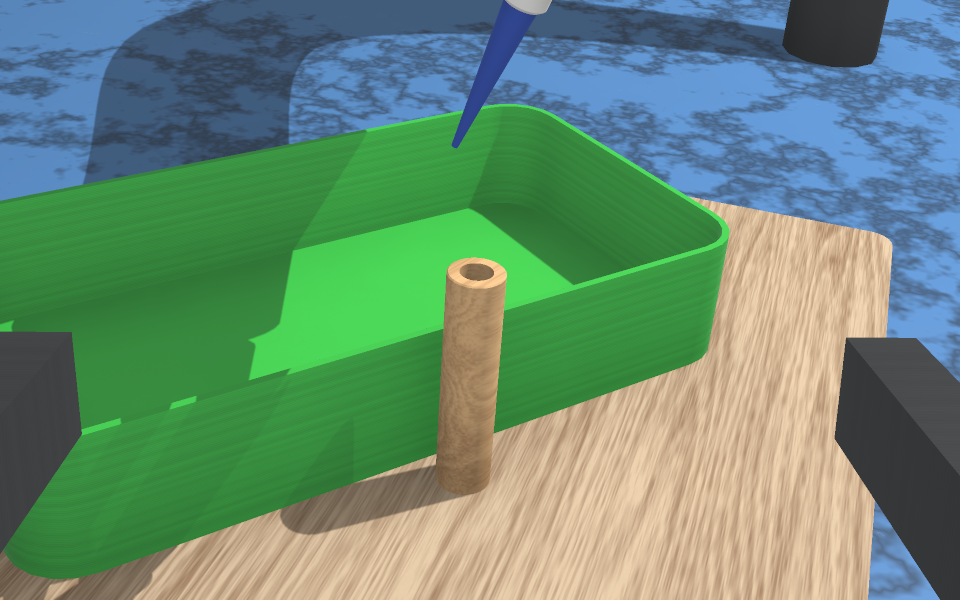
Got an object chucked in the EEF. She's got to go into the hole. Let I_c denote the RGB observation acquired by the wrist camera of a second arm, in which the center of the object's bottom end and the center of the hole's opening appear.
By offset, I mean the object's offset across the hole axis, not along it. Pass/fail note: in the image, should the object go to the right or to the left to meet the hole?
To the right
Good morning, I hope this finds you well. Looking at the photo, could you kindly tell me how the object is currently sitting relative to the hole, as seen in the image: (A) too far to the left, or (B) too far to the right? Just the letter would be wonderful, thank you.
A
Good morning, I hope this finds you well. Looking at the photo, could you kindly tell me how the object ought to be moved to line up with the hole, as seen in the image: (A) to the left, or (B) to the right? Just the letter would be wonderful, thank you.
B
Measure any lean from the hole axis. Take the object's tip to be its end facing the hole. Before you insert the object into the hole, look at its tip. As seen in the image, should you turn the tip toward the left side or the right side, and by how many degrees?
The right side, 19 degrees
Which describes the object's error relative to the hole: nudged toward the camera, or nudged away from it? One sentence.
It's nudged away from the camera.
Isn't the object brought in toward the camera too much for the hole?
No
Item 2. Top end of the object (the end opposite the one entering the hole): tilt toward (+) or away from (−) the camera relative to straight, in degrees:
7°
